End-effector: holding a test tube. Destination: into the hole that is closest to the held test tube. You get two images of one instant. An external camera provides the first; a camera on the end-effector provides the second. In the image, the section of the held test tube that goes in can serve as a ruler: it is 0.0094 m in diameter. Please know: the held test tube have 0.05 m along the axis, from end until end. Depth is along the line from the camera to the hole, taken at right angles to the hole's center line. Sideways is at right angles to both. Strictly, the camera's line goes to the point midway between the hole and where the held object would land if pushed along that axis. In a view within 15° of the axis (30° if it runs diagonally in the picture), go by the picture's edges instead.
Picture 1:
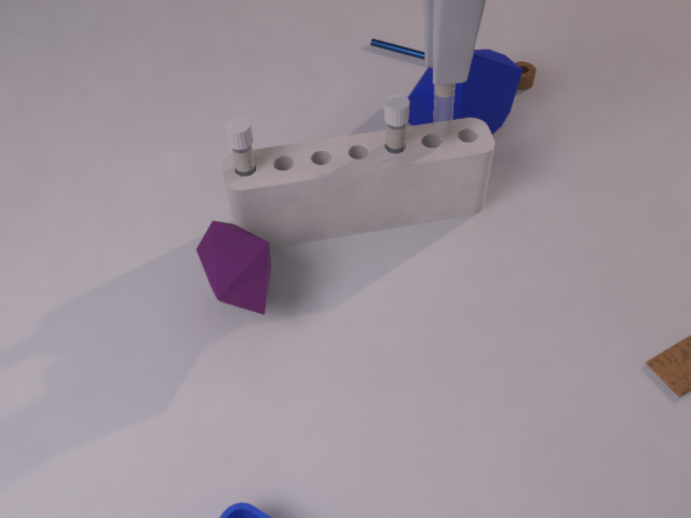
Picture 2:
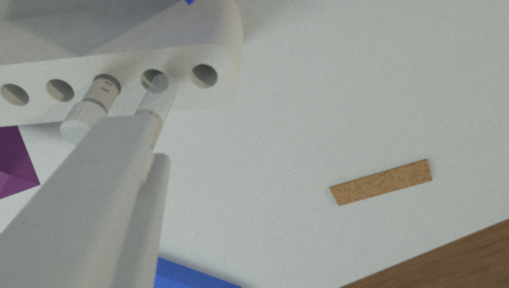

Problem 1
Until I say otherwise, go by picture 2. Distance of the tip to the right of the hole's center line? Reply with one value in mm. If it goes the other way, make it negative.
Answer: 4.1
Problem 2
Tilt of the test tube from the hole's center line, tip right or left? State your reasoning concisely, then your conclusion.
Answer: Tip at [166, 84]
10 mm back along its center line: [159, 98]
If it were straight, that would be at [160, 100]
The difference has a component of 1.6 px left
At about 3.02 px/mm, that's 1.6 / 3.02 = 0.5 mm
Its rear end leans asin(0.5 / 10) = 3° that way, so its tip points right
Final answer: Right
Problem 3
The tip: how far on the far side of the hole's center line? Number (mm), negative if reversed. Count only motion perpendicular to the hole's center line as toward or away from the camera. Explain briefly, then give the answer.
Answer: Picture 2: tip at [166, 84], hole at [154, 81]
Picture 1: tip at [442, 133], hole at [431, 140]
Let g be the gap along the axis, d the offset away from picture 2's camera, and s the offset to the right in picture 2
s ≈ 4.1 mm
In picture 2 it looks -0.7 mm out along the axis: 0.59 g + 0.81 d - 0.02 s = -0.7
In picture 1 it looks 4.0 mm out along the axis: 0.74 g - 0.65 d - 0.17 s = 4.0
Solving: g = 3.5 mm, d = -3.3 mm
Final answer: -3.3
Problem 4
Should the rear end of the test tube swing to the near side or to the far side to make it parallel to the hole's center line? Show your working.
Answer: Tip at [166, 84]
10 mm back along its center line: [159, 98]
If it were straight, that would be at [160, 100]
The difference has a component of 1.4 px to the near side
At about 2.29 px/mm, that's 1.4 / 2.29 = 0.6 mm
Its rear end leans asin(0.6 / 10) = 3° that way, so its tip points to the far side
Final answer: Far side
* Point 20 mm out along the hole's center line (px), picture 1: [434, 109]
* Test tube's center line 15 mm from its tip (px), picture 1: [443, 108]
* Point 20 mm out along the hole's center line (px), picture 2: [141, 113]
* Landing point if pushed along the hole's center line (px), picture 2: [168, 79]
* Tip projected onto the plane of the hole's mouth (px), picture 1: [441, 138]
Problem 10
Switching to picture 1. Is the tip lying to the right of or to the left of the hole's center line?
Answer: Right
